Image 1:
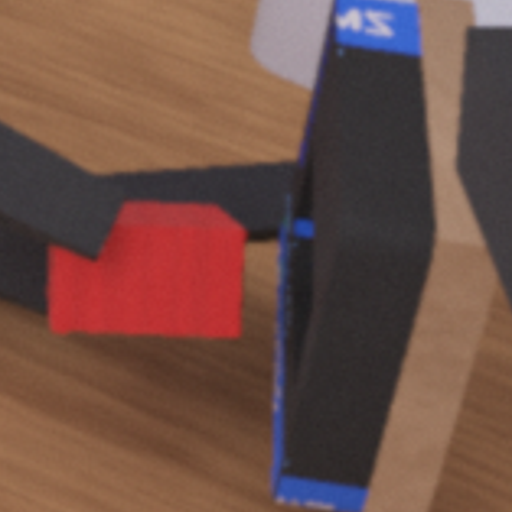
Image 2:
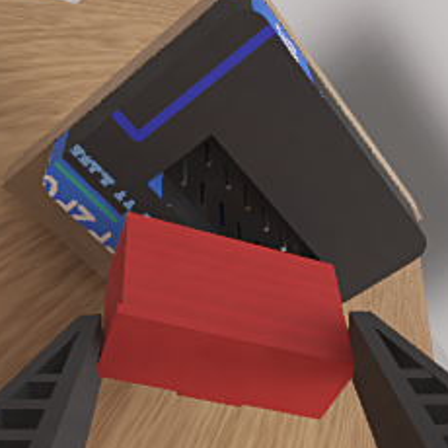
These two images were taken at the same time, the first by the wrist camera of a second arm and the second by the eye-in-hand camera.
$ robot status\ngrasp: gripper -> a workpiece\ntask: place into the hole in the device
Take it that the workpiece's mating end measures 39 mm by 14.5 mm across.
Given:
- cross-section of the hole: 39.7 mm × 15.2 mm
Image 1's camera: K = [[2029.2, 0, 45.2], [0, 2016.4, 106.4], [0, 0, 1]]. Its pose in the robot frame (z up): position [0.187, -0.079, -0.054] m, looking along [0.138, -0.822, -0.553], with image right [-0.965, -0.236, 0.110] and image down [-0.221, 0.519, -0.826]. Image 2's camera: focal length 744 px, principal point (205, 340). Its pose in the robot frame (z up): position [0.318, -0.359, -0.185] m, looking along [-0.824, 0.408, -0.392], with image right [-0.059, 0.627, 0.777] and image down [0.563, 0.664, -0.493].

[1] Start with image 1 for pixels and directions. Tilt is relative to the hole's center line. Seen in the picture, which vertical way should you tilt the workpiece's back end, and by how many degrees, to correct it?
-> Up, 6.4°

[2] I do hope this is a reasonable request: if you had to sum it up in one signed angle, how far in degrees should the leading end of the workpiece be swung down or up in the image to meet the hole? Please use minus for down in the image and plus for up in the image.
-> -6.4°

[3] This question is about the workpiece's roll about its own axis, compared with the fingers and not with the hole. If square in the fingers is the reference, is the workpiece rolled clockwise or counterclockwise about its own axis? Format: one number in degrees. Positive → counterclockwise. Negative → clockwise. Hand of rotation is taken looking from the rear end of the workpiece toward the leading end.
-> -19.9

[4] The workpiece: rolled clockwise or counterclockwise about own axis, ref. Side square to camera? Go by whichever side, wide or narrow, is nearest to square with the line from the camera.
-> clockwise

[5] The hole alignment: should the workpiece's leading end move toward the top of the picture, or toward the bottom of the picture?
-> up

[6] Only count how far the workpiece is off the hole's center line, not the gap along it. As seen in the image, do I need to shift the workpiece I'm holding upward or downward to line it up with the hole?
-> upward

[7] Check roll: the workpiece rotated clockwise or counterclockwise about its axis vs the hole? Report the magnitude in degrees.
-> 31.7° counterclockwise

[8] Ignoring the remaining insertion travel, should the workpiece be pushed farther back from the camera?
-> No.

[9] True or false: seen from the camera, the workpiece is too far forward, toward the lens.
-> False

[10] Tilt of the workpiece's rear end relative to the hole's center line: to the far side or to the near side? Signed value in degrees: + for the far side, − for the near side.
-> -2.1
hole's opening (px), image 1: (303, 259)
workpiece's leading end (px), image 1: (228, 267)
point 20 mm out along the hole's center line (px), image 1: (162, 237)
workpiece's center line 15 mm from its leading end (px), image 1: (123, 262)
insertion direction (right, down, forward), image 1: [0.99, 0.15, -0.03]
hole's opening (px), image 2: (245, 231)
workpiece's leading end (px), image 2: (220, 267)
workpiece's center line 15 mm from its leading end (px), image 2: (224, 325)
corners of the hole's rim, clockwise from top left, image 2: (147, 183), (211, 133), (333, 275), (273, 313)
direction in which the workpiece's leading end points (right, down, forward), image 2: [-0.03, -0.73, 0.68]
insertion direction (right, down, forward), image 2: [-0.02, -0.64, 0.76]
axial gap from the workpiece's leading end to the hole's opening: 9.9 mm
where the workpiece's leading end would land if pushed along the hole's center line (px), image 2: (218, 238)
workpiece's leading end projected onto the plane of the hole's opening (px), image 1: (297, 277)
